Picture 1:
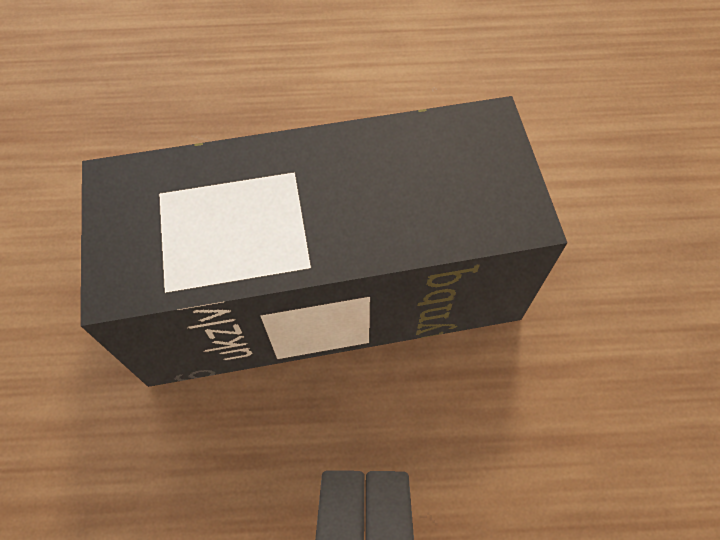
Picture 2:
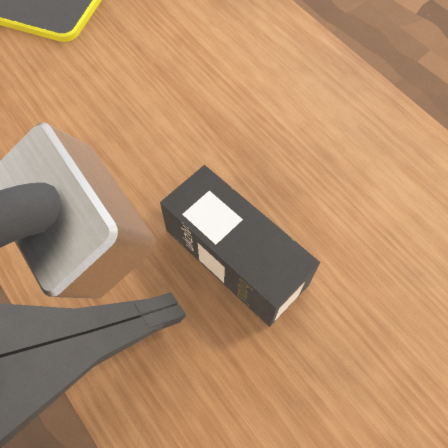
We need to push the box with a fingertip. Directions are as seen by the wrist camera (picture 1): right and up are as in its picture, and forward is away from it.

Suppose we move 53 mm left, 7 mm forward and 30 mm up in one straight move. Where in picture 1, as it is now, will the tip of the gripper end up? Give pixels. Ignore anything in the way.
[110, 331]

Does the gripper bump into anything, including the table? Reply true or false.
true

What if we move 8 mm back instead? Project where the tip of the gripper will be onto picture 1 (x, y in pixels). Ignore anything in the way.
[365, 500]
